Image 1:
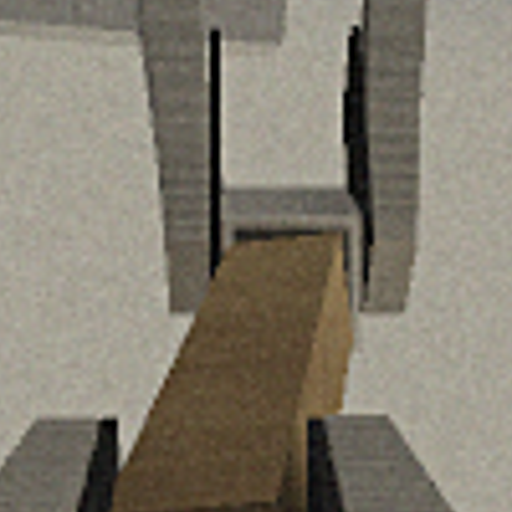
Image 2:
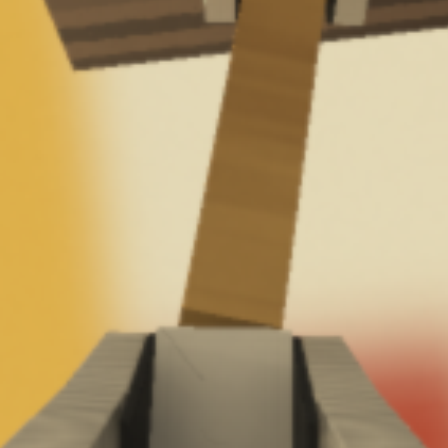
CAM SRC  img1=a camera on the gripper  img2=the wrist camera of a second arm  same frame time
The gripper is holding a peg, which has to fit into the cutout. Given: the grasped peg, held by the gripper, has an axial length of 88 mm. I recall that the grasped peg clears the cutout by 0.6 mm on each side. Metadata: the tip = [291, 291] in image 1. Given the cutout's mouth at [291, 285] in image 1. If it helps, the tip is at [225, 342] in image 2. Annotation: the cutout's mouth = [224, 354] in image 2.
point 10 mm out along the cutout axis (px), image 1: [294, 300]
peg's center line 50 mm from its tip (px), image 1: [250, 425]
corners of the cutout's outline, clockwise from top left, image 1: [232, 227], [350, 227], [350, 342], [233, 343]
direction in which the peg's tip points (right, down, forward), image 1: [0.12, -0.25, 0.96]
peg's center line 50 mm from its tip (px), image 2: [267, 86]
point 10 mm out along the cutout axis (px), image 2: [225, 291]
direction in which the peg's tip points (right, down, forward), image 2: [-0.13, 0.81, -0.57]
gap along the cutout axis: 2.1 mm
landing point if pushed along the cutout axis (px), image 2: [224, 355]
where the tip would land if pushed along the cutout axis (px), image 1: [290, 288]

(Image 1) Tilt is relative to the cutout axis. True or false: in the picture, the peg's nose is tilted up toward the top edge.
True

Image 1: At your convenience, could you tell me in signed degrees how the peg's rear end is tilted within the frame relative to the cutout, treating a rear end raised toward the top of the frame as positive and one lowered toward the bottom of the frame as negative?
-5°

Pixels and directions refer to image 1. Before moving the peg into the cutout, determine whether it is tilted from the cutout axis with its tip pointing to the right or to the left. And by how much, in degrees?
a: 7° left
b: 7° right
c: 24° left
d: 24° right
b

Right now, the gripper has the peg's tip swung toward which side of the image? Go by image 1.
Right

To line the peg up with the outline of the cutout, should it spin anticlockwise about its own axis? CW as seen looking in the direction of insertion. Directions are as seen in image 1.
no

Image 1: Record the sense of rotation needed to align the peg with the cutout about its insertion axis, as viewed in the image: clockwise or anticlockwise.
clockwise
